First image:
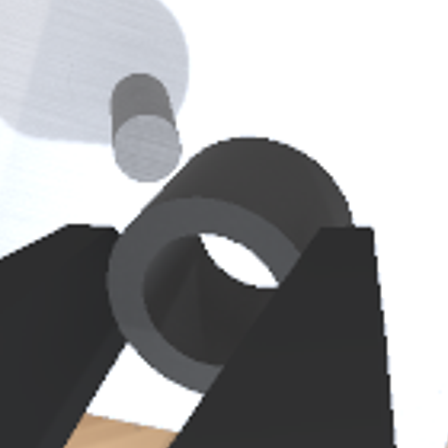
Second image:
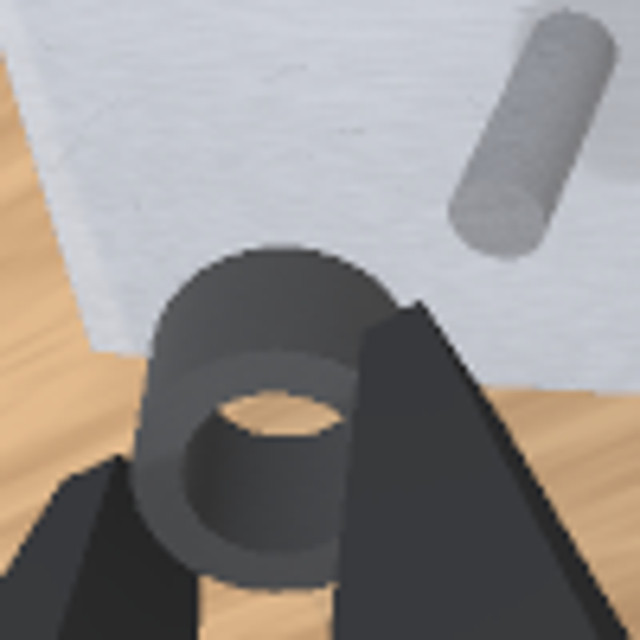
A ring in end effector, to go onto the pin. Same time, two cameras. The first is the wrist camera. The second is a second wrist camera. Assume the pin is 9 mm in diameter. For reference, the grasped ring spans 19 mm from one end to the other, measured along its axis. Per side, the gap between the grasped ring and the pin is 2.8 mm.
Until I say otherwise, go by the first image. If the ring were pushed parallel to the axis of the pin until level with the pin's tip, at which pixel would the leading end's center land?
[237, 176]

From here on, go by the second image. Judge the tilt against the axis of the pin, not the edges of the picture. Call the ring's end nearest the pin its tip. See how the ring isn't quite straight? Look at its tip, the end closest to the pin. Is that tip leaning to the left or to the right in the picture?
Left

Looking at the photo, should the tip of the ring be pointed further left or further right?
It should be pointed further right.

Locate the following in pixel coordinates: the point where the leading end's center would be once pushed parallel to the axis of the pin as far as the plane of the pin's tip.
[366, 209]

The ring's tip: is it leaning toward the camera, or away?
away

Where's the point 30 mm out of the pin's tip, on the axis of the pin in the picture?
[393, 443]

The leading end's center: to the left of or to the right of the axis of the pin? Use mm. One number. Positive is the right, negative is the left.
-10.9

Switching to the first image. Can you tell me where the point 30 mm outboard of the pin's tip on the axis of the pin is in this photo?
[160, 221]

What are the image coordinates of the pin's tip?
[147, 149]

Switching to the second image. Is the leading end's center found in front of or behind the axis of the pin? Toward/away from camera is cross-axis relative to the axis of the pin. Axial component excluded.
behind

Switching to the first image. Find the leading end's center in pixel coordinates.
[260, 228]

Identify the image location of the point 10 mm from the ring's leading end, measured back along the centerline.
[235, 265]

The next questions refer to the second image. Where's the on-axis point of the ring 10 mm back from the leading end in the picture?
[280, 420]

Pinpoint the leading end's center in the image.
[283, 362]

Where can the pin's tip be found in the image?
[496, 219]

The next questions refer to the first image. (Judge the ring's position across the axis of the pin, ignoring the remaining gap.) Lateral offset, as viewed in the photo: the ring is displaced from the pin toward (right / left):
Right

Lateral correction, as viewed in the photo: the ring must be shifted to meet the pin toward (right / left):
Left
